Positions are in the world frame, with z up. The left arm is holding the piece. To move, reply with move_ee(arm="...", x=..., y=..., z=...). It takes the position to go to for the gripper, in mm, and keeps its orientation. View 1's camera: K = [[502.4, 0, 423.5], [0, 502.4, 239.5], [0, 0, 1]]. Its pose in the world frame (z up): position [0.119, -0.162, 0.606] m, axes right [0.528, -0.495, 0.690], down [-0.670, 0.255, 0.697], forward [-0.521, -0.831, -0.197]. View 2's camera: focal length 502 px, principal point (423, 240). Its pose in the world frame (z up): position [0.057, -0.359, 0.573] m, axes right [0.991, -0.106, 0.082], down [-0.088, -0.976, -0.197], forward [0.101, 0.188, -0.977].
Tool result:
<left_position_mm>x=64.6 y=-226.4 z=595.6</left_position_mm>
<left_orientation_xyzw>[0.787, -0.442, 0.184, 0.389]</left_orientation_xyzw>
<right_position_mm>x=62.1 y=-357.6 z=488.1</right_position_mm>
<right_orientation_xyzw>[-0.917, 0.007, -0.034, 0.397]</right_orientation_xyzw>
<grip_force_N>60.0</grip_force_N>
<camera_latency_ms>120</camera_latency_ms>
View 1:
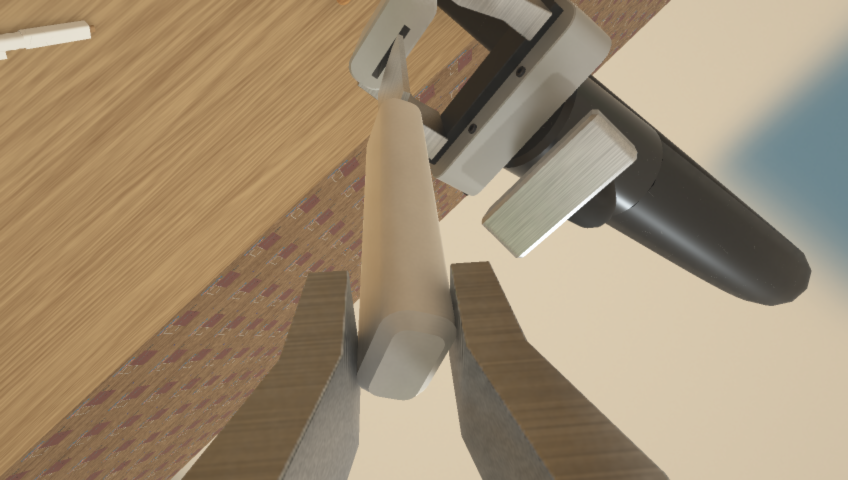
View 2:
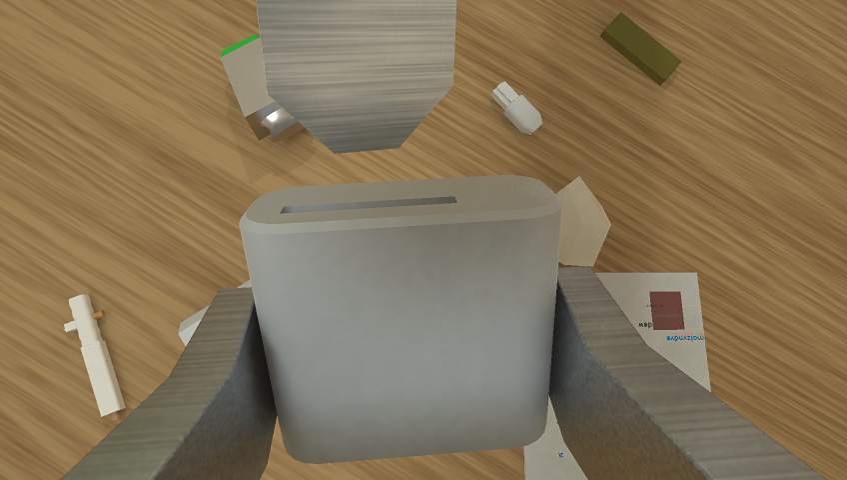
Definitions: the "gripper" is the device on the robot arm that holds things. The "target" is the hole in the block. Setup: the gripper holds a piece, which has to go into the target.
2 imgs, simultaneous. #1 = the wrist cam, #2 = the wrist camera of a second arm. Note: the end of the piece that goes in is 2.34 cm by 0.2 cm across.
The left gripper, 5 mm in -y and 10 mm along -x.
move_ee(arm="left", x=54.6, y=-231.4, z=595.6)
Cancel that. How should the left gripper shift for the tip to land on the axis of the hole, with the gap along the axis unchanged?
move_ee(arm="left", x=64.4, y=-226.2, z=595.4)
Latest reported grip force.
60.0 N
